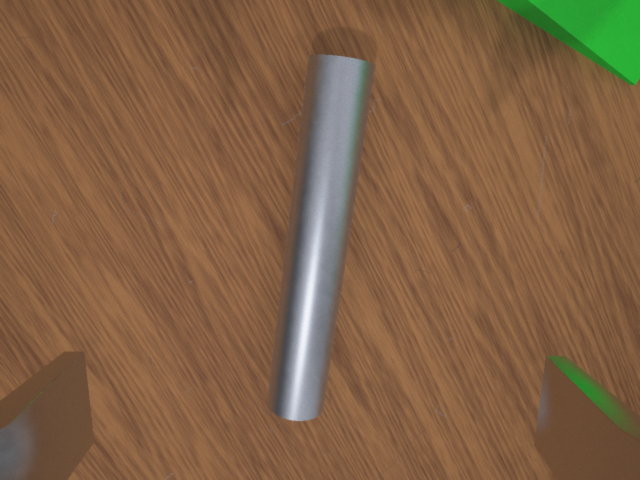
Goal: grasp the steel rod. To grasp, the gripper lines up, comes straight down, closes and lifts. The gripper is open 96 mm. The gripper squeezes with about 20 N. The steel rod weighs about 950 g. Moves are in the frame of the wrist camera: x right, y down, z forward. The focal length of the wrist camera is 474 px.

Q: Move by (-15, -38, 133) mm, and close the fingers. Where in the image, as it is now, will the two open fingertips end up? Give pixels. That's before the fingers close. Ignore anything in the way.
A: (189, 231) and (384, 233)

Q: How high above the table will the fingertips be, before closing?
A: 10 mm

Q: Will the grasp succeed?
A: Yes
